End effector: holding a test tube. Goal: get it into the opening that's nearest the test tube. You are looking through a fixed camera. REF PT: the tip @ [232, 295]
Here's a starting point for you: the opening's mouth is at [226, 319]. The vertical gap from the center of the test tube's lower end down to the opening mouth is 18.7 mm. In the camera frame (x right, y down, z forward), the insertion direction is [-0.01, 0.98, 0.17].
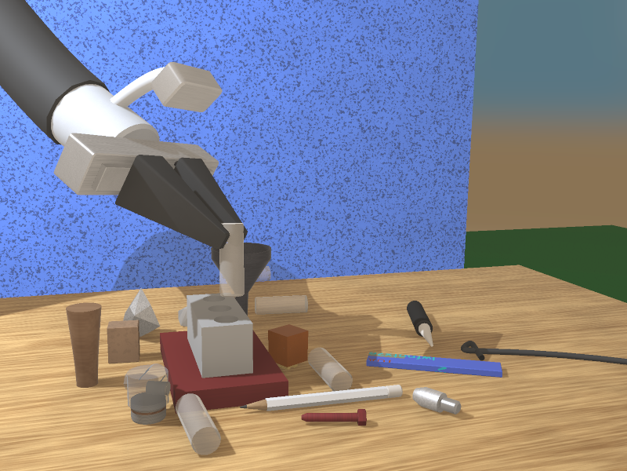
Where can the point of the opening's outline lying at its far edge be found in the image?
[226, 315]

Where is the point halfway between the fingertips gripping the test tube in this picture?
[233, 241]

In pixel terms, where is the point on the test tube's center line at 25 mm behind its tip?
[231, 264]

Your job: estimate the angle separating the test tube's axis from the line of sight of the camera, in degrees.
81

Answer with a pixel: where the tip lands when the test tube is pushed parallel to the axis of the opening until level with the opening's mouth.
[232, 318]

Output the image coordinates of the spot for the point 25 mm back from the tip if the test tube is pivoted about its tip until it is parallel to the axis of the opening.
[231, 264]
